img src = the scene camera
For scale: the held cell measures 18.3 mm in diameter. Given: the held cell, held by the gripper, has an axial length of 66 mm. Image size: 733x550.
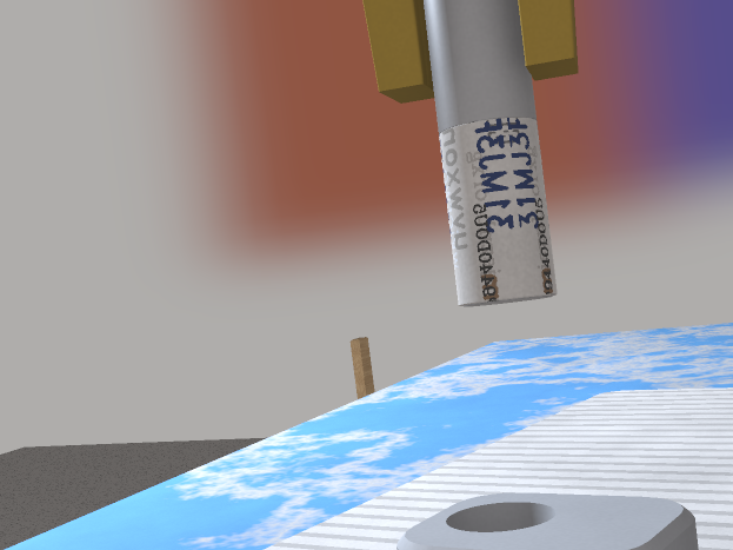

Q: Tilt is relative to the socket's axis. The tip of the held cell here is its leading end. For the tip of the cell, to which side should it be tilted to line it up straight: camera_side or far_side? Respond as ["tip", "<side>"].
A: ["tip", "far_side"]
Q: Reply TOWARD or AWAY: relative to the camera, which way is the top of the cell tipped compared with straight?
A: AWAY
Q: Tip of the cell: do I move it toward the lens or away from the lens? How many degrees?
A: Away from the lens, 5.4°
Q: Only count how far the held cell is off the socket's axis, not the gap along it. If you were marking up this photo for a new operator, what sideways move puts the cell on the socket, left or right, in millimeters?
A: Left, 6.1 mm
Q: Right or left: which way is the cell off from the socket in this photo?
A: It's off to the right.
